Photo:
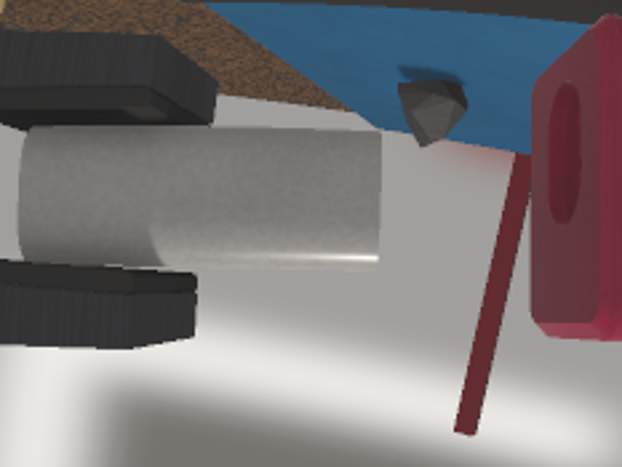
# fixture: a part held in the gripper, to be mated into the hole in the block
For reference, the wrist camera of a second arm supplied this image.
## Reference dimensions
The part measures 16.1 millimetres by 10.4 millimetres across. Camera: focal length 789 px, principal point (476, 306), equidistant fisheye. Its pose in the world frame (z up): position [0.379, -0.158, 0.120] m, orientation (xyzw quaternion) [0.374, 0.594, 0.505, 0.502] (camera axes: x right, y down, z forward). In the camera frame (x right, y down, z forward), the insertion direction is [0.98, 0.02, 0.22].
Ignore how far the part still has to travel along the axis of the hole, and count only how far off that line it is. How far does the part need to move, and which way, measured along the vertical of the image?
6.8 mm toward the top
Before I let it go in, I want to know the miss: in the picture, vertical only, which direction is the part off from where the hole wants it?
Down
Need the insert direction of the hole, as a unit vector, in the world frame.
[0.00, 0.98, -0.19]
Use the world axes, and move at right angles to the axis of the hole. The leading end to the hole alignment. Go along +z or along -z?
-z
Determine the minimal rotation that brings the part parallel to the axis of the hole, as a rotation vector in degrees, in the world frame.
[0, 0, 0]
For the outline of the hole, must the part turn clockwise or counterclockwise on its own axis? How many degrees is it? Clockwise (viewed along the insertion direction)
5° counterclockwise
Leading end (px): (376, 200)
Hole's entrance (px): (563, 153)
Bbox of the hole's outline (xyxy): [548, 81, 581, 227]
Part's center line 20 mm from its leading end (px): (203, 196)
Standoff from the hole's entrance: 22.9 mm
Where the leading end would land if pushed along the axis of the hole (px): (566, 209)
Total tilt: 0°
